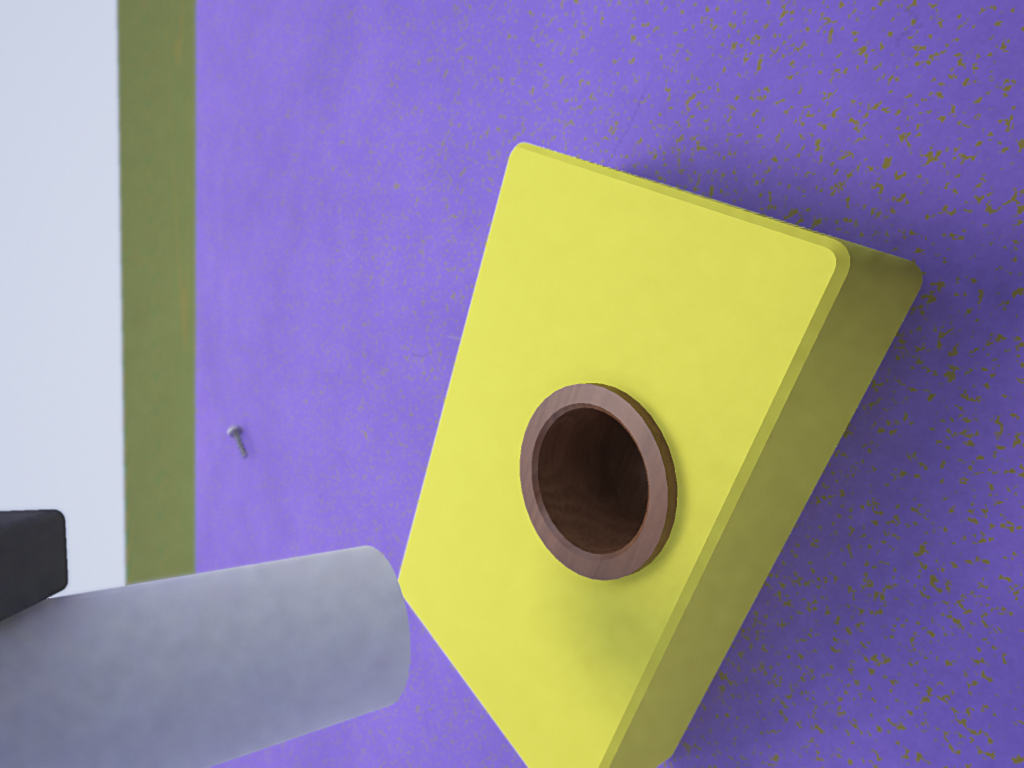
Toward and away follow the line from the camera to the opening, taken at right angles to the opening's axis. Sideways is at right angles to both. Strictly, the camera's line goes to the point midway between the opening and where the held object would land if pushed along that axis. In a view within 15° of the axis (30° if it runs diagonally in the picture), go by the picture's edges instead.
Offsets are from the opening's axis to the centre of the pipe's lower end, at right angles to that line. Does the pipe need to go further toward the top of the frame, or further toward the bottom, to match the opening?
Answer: Further toward the top
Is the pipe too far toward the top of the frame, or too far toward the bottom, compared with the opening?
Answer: Too far toward the bottom
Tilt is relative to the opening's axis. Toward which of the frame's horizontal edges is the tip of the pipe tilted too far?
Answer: Toward the bottom edge
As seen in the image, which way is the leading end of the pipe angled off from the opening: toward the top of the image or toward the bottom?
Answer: bottom
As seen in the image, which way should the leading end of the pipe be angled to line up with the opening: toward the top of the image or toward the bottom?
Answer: top
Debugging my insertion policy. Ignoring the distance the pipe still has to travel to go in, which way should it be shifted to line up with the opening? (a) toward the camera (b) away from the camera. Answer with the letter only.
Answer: a
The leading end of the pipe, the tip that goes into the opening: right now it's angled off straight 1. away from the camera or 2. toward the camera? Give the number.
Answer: 2
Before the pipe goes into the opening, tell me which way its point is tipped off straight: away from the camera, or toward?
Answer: Toward
